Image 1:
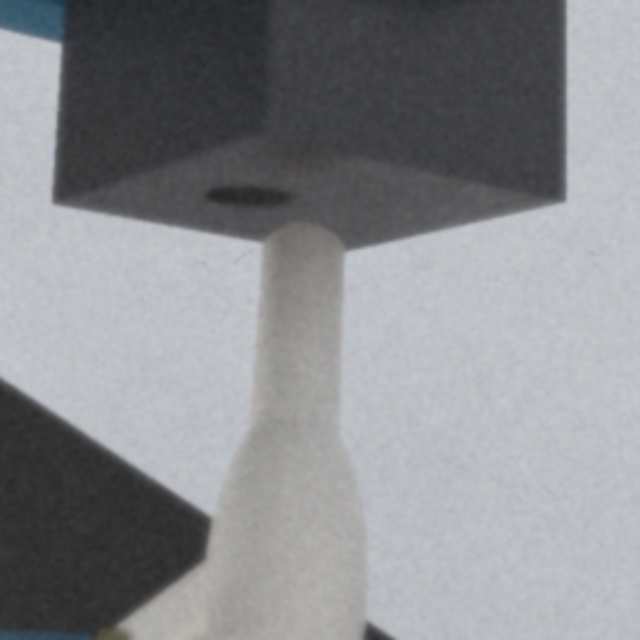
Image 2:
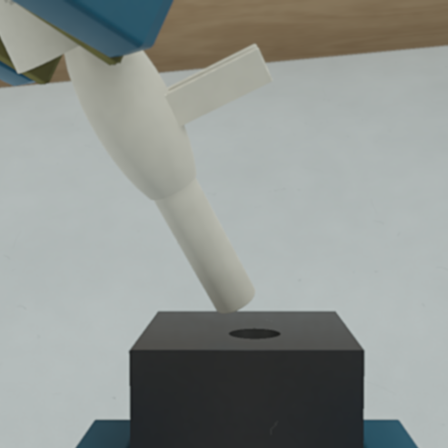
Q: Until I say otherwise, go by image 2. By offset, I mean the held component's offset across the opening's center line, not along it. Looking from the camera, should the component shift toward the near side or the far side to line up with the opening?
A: Near side
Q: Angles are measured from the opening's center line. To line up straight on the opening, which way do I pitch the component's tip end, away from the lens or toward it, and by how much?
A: Toward the lens, 22°
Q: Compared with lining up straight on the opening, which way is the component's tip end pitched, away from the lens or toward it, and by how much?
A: Away from the lens, 22°
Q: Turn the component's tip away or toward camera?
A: toward
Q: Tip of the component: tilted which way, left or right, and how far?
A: 25° to the right
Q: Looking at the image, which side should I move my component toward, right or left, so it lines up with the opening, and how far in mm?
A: Right, 1.8 mm
